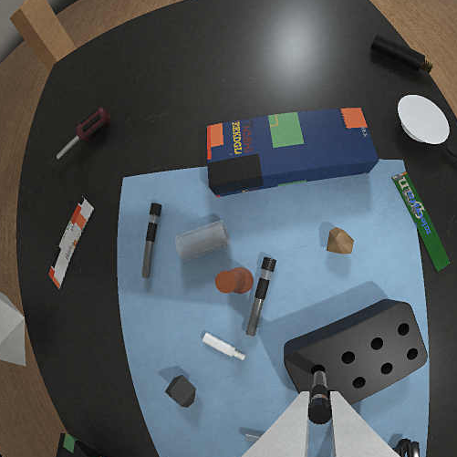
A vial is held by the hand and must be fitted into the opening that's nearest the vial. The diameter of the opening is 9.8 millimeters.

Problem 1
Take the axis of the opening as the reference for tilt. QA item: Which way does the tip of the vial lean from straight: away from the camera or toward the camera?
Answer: The tip leans 9° away from the camera.
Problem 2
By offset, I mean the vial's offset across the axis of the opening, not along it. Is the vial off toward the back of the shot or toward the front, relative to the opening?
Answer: Toward the back
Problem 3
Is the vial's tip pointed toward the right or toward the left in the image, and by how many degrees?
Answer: Toward the right, 6°
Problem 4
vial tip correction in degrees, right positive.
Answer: -6
